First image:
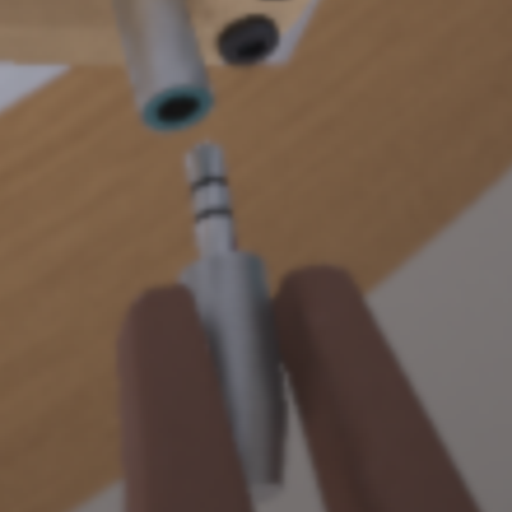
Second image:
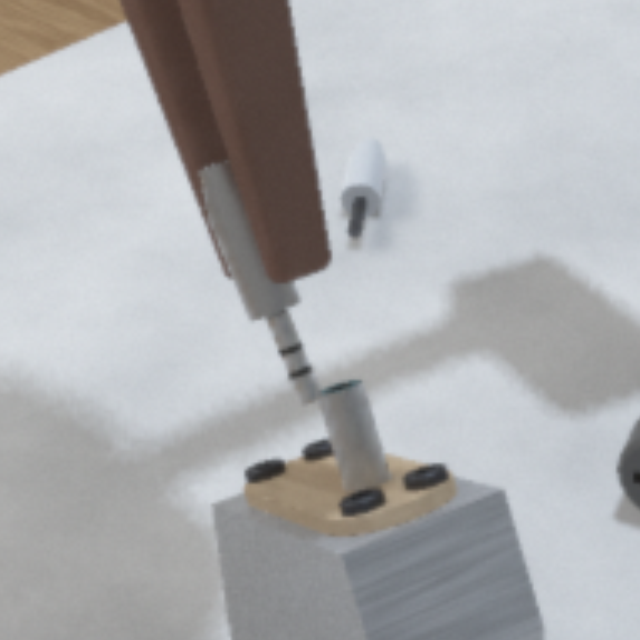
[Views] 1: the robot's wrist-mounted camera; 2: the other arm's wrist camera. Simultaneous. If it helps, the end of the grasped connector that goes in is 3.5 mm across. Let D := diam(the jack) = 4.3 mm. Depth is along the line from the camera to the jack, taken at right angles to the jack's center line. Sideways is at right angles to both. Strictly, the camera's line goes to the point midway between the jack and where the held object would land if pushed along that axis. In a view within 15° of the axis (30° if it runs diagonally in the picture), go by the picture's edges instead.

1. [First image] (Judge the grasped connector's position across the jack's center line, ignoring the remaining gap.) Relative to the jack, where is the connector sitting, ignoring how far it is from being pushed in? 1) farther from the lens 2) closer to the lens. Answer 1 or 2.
1

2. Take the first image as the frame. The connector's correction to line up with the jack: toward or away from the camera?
Toward

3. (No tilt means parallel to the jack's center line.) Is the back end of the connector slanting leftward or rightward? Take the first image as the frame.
It slants leftward.

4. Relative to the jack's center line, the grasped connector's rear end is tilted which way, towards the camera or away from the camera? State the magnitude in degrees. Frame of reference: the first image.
2° away

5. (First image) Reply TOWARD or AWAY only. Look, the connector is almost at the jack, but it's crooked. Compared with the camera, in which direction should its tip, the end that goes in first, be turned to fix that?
AWAY
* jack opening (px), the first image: (177, 108)
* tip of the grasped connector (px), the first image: (203, 150)
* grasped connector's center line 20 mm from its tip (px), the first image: (230, 330)
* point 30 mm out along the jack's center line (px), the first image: (249, 383)
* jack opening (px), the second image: (339, 387)
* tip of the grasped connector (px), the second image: (312, 401)
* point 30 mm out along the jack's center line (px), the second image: (280, 190)
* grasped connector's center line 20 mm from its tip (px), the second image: (259, 272)
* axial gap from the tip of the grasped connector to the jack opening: 0.3 mm
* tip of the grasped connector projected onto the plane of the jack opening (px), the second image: (312, 403)
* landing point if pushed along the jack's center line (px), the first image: (202, 148)

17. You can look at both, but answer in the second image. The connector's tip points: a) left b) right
b

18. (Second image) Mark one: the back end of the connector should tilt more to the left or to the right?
right
